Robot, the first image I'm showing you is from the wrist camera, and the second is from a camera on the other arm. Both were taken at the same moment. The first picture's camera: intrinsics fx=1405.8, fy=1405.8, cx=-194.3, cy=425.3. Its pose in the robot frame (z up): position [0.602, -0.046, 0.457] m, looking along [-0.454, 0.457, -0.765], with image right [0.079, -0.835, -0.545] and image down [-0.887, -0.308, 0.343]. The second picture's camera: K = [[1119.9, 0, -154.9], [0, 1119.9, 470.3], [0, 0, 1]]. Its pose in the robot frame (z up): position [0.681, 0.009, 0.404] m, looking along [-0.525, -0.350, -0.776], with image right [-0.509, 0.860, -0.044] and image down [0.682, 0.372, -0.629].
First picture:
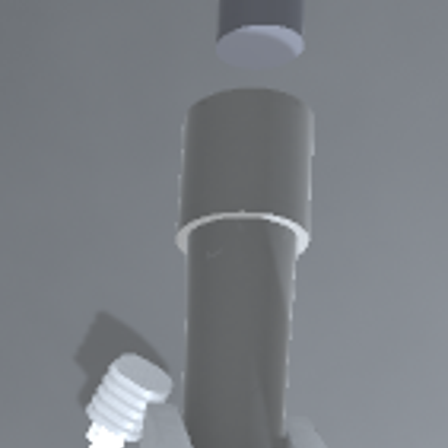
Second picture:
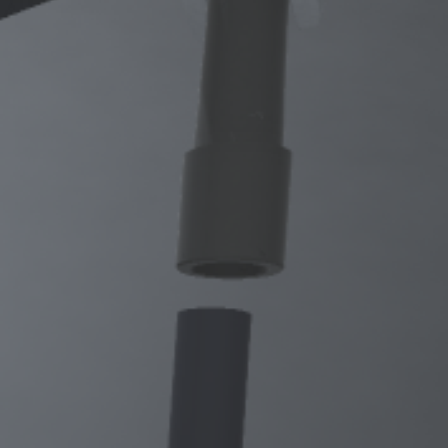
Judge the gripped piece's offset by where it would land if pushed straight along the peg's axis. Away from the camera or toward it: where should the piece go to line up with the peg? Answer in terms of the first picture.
Toward it
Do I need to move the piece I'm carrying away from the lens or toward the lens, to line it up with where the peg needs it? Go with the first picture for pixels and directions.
I need to move it toward the lens.
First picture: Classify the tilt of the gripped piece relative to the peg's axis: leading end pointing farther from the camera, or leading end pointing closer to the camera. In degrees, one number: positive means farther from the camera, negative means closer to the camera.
+2
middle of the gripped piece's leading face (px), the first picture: (247, 118)
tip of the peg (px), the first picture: (259, 47)
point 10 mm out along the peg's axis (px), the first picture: (255, 136)
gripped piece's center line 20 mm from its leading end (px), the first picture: (238, 297)
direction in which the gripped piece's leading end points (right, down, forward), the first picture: [0.14, -0.95, 0.29]
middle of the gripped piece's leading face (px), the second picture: (229, 269)
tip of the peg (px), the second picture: (214, 314)
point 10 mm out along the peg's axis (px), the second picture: (219, 232)
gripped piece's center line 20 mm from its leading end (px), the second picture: (240, 107)
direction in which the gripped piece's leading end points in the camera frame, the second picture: [-0.07, 1.00, 0.00]
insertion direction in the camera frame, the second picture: [-0.08, 1.00, -0.04]
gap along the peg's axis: 6.2 mm
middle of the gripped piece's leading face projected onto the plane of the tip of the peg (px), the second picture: (225, 320)
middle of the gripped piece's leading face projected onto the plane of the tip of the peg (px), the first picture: (250, 64)
